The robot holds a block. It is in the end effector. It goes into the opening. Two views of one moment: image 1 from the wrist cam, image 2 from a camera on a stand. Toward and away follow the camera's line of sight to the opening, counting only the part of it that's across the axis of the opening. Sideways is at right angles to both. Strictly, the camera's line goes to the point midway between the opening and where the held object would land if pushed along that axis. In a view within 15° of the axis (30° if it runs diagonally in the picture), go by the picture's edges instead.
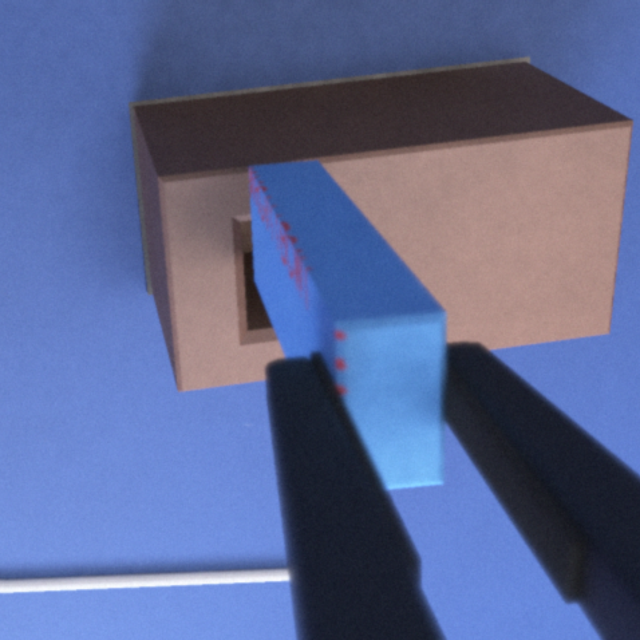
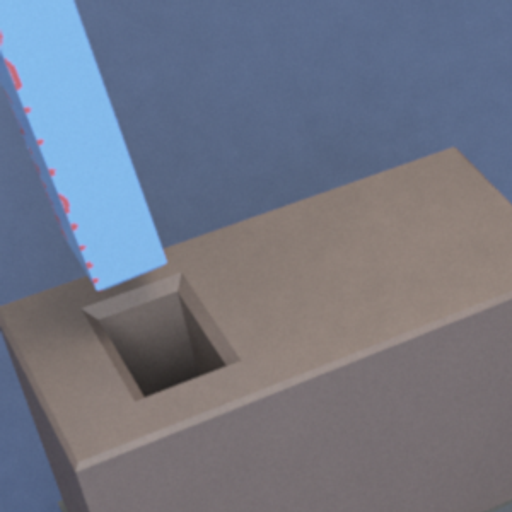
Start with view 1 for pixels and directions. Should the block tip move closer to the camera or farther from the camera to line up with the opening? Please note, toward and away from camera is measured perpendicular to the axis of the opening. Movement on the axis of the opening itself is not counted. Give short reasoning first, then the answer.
View 1: leading end at [284, 220], opening at [282, 277]
View 2: leading end at [115, 251], opening at [159, 334]
Let g be the gap along the axis, d the offset away from view 1's camera, and s the offset to the right in view 1
s ≈ 5.1 mm
In view 1 it looks -8.1 mm out along the axis: 0.45 g + 0.89 d - 0.03 s = -8.1
In view 2 it looks 13.9 mm out along the axis: 0.78 g - 0.51 d + 0.37 s = 13.9
Solving: g = 7.2 mm, d = -12.6 mm
Final answer: farther
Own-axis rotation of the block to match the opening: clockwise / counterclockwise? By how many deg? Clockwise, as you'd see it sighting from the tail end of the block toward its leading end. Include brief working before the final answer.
Across its leading end, its midline runs from [255, 222] to [314, 217]
Matched to the opening, that would run from [255, 223] to [314, 217]
So it's rolled about 1° clockwise
Final answer: 1° counterclockwise
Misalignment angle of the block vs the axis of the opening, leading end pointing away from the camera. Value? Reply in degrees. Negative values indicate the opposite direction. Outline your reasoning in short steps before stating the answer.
Leading end at [284, 220]
50 mm back along its center line: [347, 329]
If it were straight, that would be at [372, 364]
The difference has a component of 40.8 px closer to the camera
At about 6.96 px/mm, that's 40.8 / 6.96 = 5.9 mm
Its tail end leans asin(5.9 / 50) = 7° that way, so its leading end points farther from the camera
Final answer: +7
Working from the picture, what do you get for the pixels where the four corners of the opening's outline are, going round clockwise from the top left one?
[242, 225], [317, 215], [320, 326], [249, 335]
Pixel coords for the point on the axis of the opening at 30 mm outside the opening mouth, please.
[324, 356]
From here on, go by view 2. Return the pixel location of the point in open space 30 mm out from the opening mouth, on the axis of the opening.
[115, 171]
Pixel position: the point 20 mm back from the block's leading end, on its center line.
[72, 140]
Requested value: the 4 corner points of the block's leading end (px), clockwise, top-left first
[70, 238], [127, 215], [162, 266], [102, 290]
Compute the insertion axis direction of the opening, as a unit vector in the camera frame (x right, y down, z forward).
[0.03, 0.72, 0.69]
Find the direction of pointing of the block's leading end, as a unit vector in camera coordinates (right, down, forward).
[0.13, 0.75, 0.65]
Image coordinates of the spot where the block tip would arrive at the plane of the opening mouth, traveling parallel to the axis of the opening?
[125, 288]
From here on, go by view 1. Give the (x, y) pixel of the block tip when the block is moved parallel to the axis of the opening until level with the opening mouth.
[275, 205]
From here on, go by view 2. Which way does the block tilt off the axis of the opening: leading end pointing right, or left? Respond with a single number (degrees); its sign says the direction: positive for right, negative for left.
+4
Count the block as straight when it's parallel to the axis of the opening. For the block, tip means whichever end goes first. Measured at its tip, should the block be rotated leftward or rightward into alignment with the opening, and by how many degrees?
Leftward, 4°
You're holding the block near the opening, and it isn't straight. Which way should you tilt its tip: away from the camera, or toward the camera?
away
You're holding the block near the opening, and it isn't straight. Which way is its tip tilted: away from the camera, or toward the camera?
toward
